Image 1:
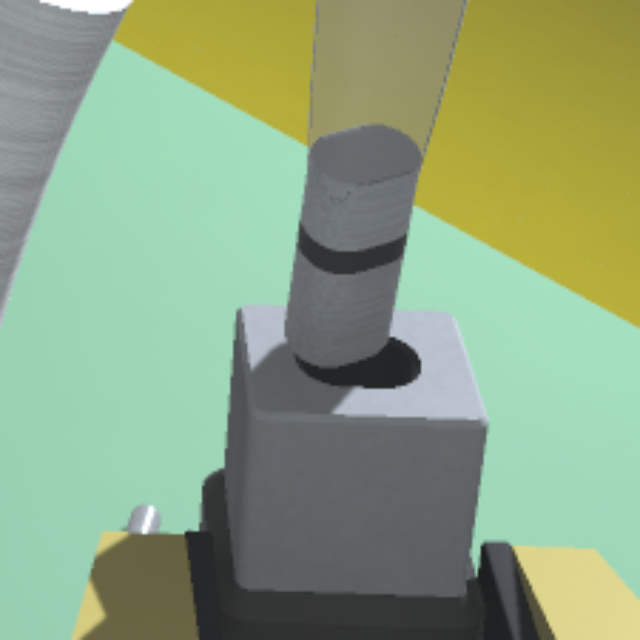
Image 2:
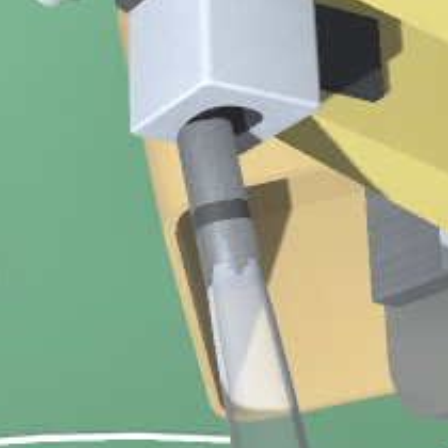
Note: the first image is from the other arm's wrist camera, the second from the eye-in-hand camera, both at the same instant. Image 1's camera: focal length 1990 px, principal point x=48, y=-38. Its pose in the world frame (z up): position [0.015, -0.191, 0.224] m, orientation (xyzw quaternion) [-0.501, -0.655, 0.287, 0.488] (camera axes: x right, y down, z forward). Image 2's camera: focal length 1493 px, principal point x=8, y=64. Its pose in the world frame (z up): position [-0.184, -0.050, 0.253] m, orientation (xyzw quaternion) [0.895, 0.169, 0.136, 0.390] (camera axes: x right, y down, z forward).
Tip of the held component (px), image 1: x=335, y=336
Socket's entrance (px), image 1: x=357, y=359
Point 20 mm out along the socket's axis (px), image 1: x=385, y=100
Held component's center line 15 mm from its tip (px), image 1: x=363, y=169
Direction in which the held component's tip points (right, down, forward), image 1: [-0.04, 0.84, 0.54]
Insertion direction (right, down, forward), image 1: [-0.03, 0.93, 0.38]
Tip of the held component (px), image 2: x=202, y=130
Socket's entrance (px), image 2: x=223, y=122
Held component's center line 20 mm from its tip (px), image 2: x=242, y=319
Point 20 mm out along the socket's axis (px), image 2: x=230, y=310
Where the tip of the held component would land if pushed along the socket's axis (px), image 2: x=202, y=123
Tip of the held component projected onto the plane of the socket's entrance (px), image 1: x=334, y=345

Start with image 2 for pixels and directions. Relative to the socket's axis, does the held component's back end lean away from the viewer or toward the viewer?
Away

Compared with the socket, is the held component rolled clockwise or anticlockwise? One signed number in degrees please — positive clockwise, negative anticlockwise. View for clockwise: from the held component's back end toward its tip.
-26

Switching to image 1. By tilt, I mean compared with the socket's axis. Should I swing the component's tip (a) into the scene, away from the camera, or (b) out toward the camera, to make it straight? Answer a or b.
b

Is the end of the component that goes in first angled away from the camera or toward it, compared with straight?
away
